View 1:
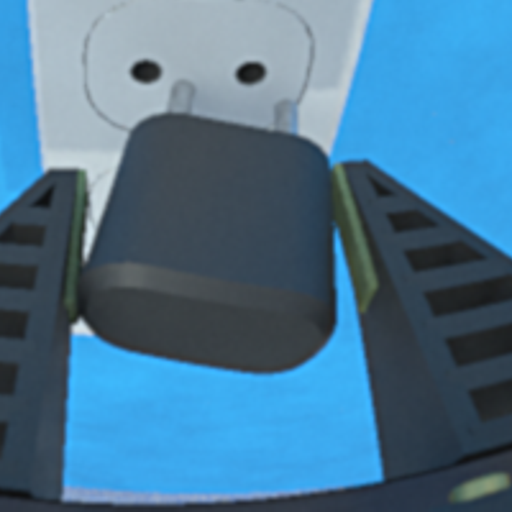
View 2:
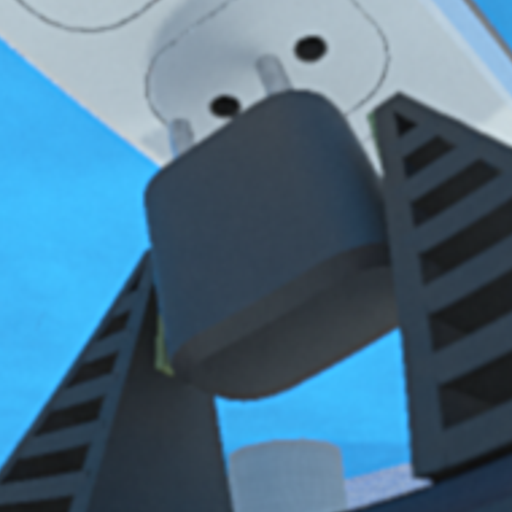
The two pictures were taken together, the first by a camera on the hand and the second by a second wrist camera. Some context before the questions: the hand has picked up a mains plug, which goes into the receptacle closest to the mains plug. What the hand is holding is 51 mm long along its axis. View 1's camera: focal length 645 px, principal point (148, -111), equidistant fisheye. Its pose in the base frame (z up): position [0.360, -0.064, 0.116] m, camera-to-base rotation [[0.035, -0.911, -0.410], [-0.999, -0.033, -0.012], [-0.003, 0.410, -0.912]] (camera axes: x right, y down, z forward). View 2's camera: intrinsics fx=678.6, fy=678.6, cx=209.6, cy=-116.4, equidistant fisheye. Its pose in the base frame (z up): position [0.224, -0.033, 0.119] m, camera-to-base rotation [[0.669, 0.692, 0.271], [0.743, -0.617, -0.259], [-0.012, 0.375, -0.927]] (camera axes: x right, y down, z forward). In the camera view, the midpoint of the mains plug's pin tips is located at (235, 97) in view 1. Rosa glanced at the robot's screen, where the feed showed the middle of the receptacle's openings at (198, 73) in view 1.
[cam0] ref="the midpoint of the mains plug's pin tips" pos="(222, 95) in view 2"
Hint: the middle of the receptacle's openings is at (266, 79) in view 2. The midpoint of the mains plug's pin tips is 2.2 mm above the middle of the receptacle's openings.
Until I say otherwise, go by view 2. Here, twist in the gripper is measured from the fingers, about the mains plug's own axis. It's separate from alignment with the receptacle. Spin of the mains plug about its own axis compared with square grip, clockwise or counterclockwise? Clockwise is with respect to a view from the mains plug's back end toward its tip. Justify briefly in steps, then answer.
Across its tip, its midline runs from (169, 132) to (276, 55)
Square in the fingers, that would run from (175, 136) to (271, 50)
So it's rolled about 8° clockwise
Answer: clockwise

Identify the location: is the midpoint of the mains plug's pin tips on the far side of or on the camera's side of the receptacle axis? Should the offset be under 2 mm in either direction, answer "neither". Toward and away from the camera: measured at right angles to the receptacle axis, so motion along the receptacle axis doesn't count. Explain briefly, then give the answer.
View 2: tip at (222, 95), receptacle at (266, 79)
View 1: tip at (235, 97), receptacle at (198, 73)
Let g be the gap along the axis, d the offset away from view 2's camera, and s the offset to the right in view 2
s ≈ -7.7 mm
In view 2 it looks 2.0 mm out along the axis: 0.63 g + 0.78 d + 0.04 s = 2.0
In view 1 it looks 5.1 mm out along the axis: 0.65 g - 0.52 d - 0.55 s = 5.1
Solving: g = 2.2 mm, d = 1.1 mm
Answer: neither

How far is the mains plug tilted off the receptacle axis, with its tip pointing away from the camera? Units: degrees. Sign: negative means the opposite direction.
3

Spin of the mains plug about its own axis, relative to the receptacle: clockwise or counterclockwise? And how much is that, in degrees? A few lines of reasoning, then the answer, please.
Across its tip, its midline runs from (169, 132) to (276, 55)
Matched to the receptacle, that would run from (173, 135) to (273, 51)
So it's rolled about 5° clockwise
Answer: 5 degrees clockwise
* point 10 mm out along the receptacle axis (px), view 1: (202, 111)
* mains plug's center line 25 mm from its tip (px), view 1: (222, 194)
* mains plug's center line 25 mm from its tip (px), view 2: (257, 195)
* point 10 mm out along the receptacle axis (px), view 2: (270, 117)
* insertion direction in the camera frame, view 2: [0.01, -0.38, 0.93]
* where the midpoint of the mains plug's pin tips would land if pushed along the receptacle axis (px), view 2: (222, 87)
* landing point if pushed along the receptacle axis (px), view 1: (233, 89)
